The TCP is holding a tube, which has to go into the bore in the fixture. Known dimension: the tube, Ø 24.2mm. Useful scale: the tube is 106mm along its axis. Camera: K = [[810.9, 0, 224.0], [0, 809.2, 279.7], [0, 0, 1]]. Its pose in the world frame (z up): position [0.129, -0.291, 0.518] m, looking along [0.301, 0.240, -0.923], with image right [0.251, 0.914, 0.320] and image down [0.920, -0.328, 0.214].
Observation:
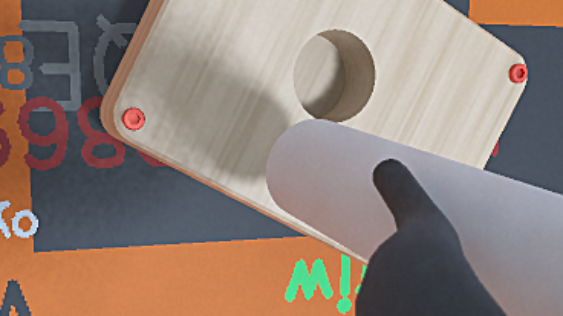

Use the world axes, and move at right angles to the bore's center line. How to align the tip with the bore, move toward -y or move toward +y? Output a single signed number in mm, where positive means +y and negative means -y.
23.6
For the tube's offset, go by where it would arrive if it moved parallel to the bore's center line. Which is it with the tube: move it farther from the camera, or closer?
Move it farther from the camera, 16.6 mm.
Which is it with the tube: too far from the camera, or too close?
Too close to the camera, 16.6 mm.
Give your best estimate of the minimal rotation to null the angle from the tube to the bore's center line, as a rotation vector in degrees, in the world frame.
[0, -7, 0]
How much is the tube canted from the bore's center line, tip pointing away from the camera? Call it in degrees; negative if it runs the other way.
-2.4
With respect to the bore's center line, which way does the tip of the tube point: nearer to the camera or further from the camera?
nearer
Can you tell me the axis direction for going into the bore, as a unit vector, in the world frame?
[0.00, 0.00, -1.00]
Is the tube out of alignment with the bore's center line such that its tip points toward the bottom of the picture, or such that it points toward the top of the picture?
up
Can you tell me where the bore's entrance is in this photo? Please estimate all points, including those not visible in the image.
(335, 76)
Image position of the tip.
(311, 169)
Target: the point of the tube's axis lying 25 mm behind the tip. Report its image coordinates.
(363, 192)
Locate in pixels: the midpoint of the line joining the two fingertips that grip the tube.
(454, 231)
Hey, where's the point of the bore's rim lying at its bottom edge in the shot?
(330, 122)
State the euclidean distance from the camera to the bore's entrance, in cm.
23.0 cm
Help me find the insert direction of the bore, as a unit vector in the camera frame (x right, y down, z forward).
[-0.32, -0.21, 0.92]
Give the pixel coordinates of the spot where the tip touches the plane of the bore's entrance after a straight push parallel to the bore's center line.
(271, 160)
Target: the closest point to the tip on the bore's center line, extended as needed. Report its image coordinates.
(383, 74)
